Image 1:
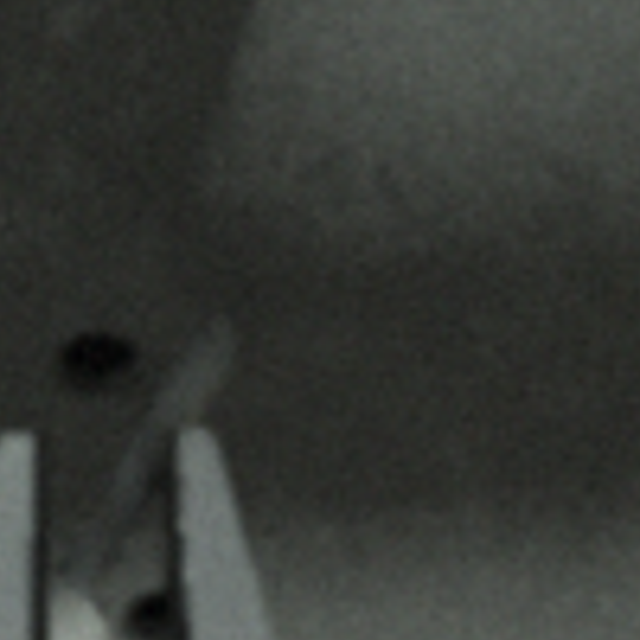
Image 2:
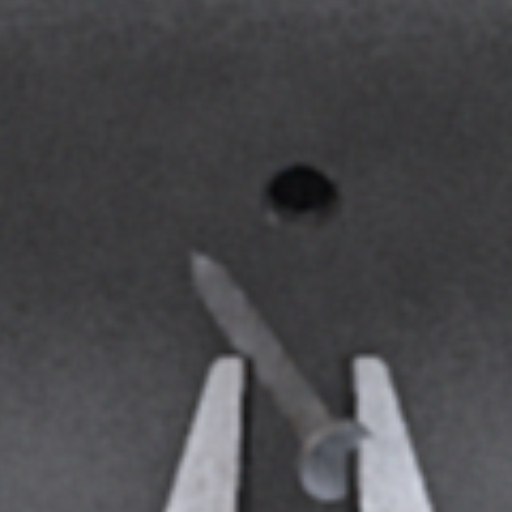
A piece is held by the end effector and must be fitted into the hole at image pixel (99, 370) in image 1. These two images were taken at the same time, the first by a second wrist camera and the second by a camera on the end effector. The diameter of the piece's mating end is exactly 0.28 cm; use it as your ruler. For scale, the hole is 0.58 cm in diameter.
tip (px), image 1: (234, 309)
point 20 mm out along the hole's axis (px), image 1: (105, 585)
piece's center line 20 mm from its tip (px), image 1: (122, 505)
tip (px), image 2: (192, 253)
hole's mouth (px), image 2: (301, 198)
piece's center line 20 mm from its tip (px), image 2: (286, 385)
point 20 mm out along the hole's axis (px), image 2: (301, 336)
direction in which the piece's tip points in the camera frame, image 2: [-0.39, -0.44, 0.81]
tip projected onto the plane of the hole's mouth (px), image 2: (192, 252)
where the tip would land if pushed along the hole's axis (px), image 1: (234, 306)

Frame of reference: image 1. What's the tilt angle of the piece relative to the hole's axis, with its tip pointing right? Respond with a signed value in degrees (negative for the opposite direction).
+23

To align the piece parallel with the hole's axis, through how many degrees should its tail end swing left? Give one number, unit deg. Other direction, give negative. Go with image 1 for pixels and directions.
-23

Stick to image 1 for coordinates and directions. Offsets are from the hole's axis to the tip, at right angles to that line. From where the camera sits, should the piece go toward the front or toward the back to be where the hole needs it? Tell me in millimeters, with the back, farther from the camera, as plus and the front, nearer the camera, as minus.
+4.8 mm

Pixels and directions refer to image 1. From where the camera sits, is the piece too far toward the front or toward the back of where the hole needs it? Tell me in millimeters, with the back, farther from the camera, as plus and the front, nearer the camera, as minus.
-4.8 mm
